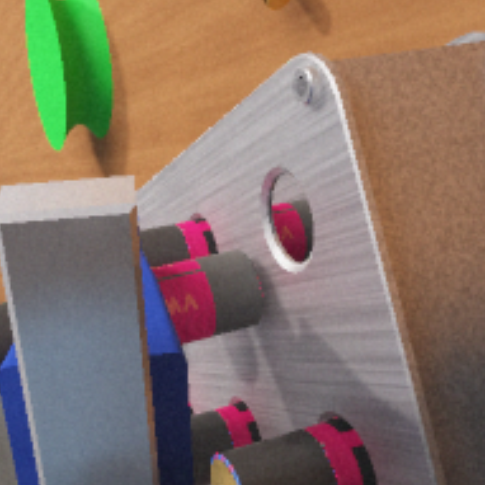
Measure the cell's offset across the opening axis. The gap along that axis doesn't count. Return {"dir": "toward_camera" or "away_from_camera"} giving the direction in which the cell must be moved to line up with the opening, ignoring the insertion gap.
{"dir": "toward_camera"}
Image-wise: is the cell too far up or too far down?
Too far down
